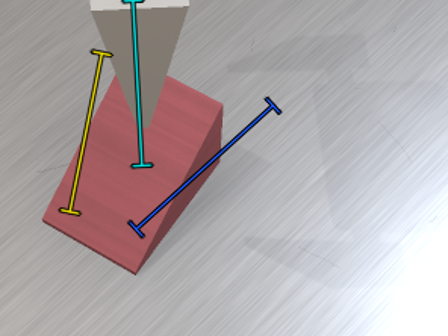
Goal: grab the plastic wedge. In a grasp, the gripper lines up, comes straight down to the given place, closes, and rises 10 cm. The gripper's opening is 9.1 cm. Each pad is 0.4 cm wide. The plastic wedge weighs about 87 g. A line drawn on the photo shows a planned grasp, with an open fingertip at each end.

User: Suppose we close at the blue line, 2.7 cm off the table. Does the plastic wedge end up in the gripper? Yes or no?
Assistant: No
